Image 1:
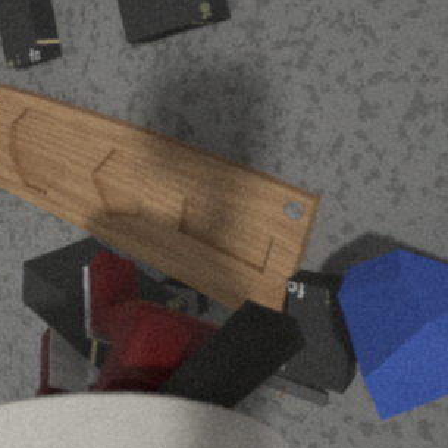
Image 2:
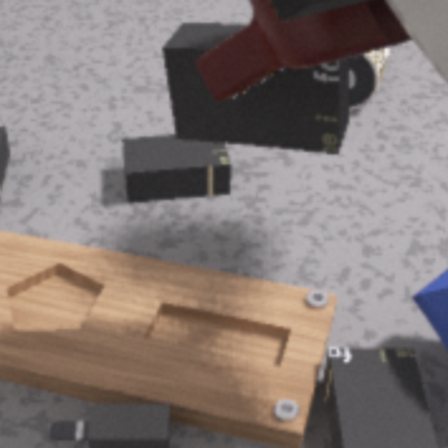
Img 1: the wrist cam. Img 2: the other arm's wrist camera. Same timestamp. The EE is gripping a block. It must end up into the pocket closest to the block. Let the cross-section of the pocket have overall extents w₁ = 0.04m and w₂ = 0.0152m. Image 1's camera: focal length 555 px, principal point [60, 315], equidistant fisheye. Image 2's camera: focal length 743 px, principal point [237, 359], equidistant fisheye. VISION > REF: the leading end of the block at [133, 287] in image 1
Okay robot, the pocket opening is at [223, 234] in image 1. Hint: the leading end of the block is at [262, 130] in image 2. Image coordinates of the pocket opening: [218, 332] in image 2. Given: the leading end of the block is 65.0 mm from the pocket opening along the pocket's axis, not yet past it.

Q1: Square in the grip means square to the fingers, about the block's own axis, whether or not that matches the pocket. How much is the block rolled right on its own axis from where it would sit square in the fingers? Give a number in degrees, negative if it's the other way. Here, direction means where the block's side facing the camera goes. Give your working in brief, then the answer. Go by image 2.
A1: Across its leading end, its midline runs from [185, 124] to [343, 139]
Square in the fingers, that would run from [199, 110] to [333, 154]
So it's rolled about 20° right
Final answer: 20

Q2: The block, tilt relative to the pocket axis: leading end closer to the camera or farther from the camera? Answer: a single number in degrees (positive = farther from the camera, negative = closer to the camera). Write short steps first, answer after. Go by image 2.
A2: If it were straight, the block would be seen about 60° from end-on
It's seen about 58° from end-on
Its rear end leans 60 - 58 = 2° closer to the camera, so its leading end points farther from the camera
Final answer: 2

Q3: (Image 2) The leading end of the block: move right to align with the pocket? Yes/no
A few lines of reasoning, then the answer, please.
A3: Leading end at [262, 130], pocket at [218, 332]
Gap along the axis ≈ 65.0 mm
Pushed straight in, it lands at [251, 324]
Its miss has a component of 32.4 px right
Scale that way ≈ 3.44 px/mm
Offset = 32.4 / 3.44 = 9.4 mm
Final answer: No

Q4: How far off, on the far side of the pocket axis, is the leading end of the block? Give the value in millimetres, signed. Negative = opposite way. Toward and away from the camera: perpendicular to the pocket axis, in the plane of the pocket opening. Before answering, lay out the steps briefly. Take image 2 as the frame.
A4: Image 2: leading end at [262, 130], pocket at [218, 332]
Image 1: leading end at [133, 287], pocket at [223, 234]
Let g be the gap along the axis, d the offset away from image 2's camera, and s the offset to the right in image 2
s ≈ 9.4 mm
In image 2 it looks 47.7 mm out along the axis: 0.69 g + 0.72 d - 0.02 s = 47.7
In image 1 it looks 29.1 mm out along the axis: 0.57 g - 0.45 d - 0.69 s = 29.1
Solving: g = 65.4 mm, d = 3.8 mm
Final answer: 3.8
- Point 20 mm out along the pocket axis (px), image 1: [194, 249]
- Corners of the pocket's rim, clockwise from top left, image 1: [184, 196], [273, 237], [263, 274], [177, 231]
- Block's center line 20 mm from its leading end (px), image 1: [78, 312]
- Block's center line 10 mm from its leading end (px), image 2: [260, 94]
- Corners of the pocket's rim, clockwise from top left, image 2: [161, 301], [291, 328], [280, 366], [144, 337]
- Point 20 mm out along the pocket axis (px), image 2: [219, 281]
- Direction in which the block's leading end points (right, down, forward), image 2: [0.08, 0.65, 0.76]
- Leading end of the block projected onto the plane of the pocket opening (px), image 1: [245, 228]
